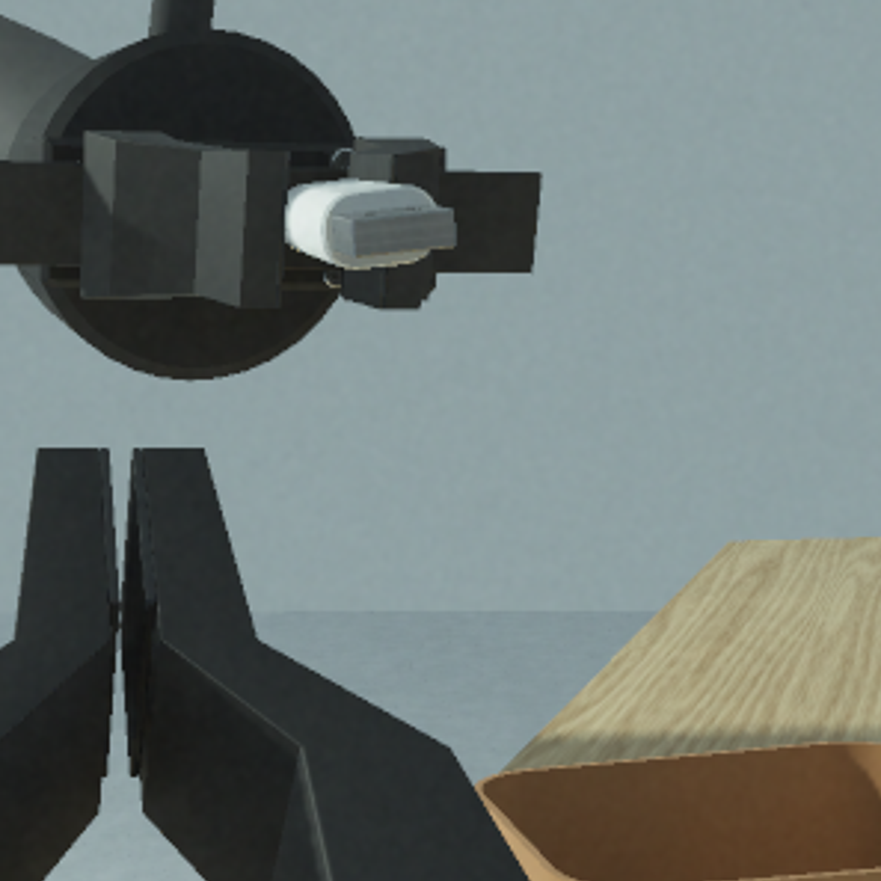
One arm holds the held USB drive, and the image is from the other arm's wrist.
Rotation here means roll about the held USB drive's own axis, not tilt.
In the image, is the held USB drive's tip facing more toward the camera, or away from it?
Toward
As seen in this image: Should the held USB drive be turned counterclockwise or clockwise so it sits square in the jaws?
Clockwise
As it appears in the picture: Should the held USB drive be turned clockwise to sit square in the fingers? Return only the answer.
Yes
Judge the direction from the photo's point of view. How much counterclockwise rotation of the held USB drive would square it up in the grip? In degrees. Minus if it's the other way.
-8
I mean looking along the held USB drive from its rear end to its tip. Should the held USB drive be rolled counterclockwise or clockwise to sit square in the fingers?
Counterclockwise
